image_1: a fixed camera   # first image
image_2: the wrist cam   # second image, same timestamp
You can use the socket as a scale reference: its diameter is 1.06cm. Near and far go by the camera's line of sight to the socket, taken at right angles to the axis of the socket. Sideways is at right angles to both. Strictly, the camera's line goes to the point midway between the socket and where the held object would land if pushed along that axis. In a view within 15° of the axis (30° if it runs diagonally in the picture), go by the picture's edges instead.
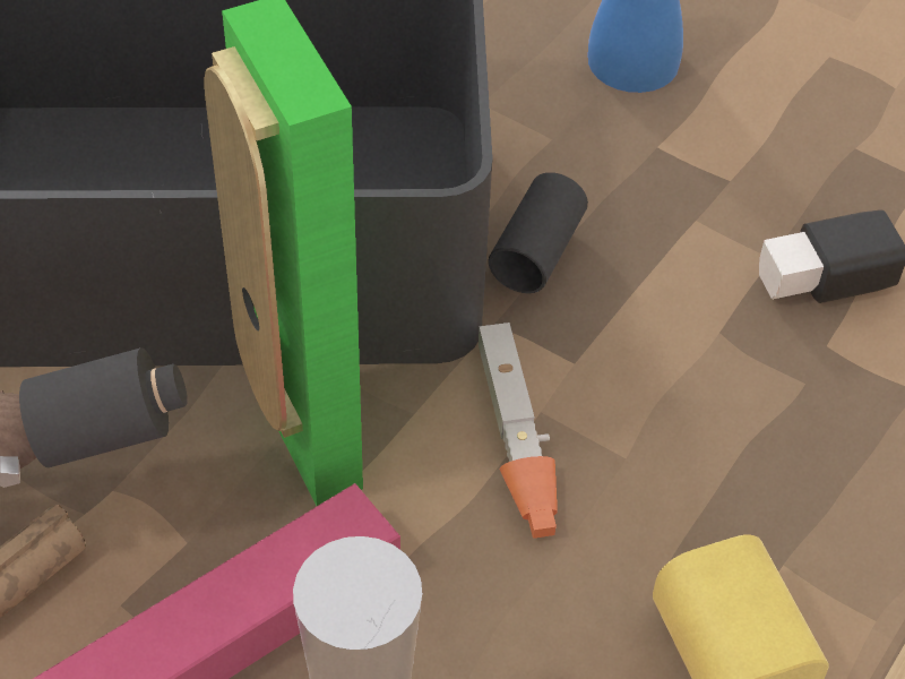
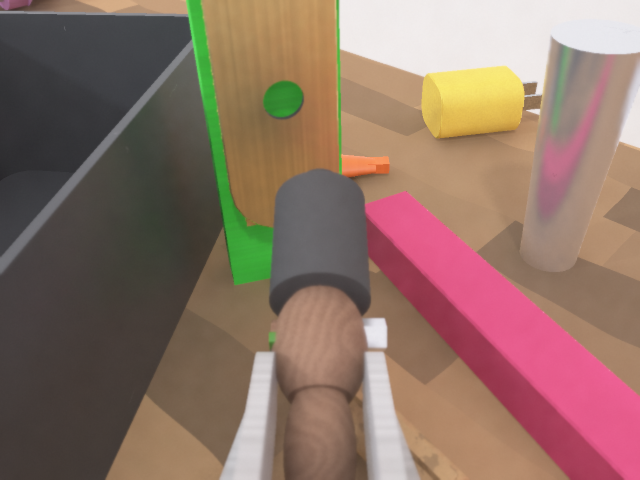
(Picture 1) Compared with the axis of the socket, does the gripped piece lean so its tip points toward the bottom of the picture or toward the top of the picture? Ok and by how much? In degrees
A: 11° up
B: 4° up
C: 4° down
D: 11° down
C

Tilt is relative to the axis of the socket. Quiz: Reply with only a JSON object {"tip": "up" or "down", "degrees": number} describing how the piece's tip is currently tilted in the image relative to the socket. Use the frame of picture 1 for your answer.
{"tip": "down", "degrees": 4}

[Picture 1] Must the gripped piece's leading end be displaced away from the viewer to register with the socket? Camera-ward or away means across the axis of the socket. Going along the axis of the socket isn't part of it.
no

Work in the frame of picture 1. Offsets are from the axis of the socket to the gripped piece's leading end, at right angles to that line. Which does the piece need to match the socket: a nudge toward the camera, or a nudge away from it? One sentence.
It needs a nudge toward the camera.

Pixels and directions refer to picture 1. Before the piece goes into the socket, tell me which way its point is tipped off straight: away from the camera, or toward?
Toward

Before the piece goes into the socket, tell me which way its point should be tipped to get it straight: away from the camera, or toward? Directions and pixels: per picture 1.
Away
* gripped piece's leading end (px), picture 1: [180, 384]
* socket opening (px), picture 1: [250, 309]
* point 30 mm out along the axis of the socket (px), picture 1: [124, 352]
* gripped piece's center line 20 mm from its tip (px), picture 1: [97, 407]
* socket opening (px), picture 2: [283, 100]
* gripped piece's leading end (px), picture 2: [320, 182]
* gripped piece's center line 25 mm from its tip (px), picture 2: [320, 266]
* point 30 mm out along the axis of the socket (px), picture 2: [313, 158]
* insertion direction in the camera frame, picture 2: [-0.26, -0.59, 0.77]
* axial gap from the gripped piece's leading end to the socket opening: 19.7 mm
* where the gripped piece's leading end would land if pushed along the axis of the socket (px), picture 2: [300, 144]
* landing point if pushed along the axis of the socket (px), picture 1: [260, 356]

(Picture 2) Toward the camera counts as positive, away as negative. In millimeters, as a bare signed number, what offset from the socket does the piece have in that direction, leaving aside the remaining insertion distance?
-13.7

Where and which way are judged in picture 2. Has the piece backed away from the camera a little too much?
Yes

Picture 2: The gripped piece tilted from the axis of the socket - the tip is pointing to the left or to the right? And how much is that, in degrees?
19° right

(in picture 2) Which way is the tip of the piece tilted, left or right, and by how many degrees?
Right, 19 degrees
